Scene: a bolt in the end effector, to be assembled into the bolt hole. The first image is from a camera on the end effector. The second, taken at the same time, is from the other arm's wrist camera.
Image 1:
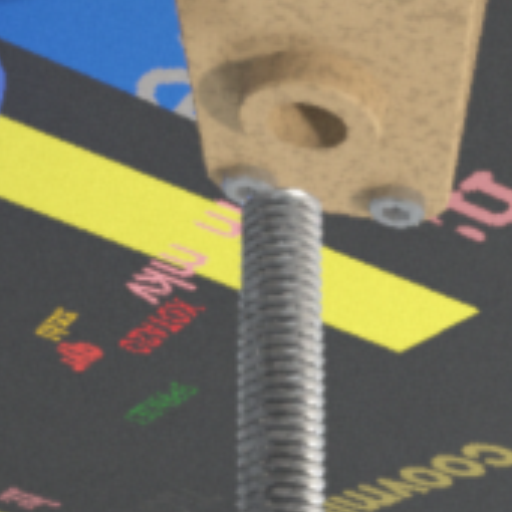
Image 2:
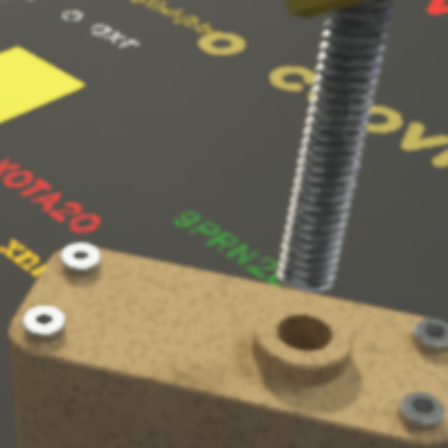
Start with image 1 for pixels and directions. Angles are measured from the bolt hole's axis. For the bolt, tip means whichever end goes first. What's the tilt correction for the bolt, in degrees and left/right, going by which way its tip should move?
11.3° right

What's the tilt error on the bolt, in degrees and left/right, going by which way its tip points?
11.3° left

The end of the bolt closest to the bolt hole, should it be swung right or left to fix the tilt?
It should be swung right.

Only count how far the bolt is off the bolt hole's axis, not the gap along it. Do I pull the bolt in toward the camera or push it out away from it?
Push it out away from the camera, 1.2 mm.

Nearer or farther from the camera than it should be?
nearer

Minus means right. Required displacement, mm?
-0.8 mm

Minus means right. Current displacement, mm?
0.8 mm

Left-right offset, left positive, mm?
0.8 mm

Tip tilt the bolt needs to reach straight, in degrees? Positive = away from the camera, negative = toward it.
-1.5°
